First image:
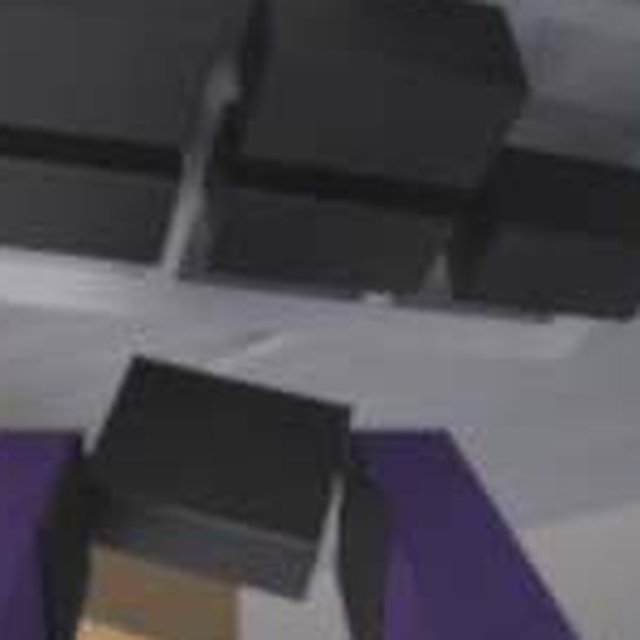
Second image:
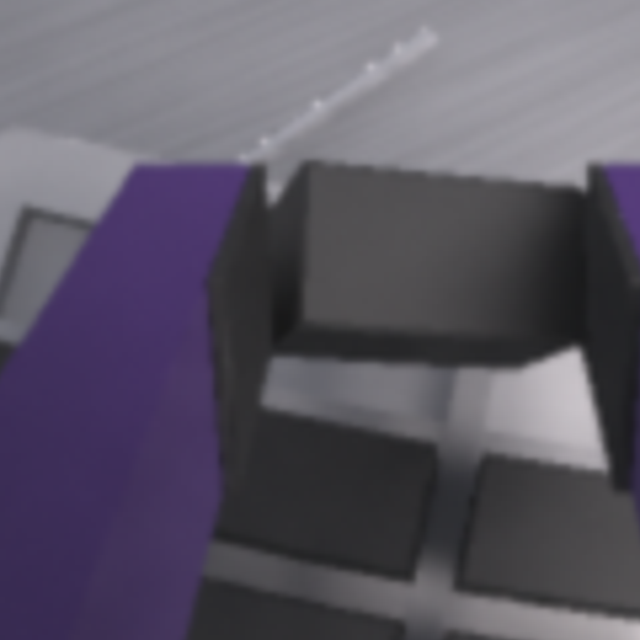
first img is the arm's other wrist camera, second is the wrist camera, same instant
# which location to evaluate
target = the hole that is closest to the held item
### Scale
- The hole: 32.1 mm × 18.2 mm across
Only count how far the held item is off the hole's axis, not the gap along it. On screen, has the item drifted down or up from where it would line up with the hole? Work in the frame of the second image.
Down
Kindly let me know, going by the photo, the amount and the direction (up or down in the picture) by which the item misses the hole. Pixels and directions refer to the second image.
Down, 1 mm
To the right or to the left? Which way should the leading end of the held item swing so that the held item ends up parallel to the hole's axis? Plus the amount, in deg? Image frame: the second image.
right, 17°
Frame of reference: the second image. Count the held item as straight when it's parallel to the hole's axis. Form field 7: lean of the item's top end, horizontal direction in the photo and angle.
Right, 17°
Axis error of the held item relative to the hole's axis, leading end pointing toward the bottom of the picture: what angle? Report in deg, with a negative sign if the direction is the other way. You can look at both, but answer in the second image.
-4
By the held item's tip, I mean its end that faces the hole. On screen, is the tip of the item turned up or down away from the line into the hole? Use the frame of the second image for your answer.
up
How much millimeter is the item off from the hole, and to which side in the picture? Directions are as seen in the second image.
7 mm to the right
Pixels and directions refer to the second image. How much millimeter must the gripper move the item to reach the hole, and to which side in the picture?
7 mm to the left
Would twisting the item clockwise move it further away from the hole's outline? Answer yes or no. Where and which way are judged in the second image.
No
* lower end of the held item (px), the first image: (241, 413)
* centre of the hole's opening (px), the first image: (281, 259)
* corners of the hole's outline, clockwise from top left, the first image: (194, 210), (393, 236), (358, 303), (174, 281)
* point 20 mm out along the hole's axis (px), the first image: (287, 364)
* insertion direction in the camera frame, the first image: [0.00, -0.78, 0.63]
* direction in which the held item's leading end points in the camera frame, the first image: [0.28, -0.70, 0.66]
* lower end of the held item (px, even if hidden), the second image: (393, 293)
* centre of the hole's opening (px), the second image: (348, 339)
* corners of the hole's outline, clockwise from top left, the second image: (254, 257), (471, 300), (447, 423), (223, 376)
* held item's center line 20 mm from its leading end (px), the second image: (442, 258)
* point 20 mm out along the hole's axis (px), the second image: (339, 302)
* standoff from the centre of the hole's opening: 29 mm
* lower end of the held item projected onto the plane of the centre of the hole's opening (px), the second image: (398, 348)
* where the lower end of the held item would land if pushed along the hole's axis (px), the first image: (238, 254)
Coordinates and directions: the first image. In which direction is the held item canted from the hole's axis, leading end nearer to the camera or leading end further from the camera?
further
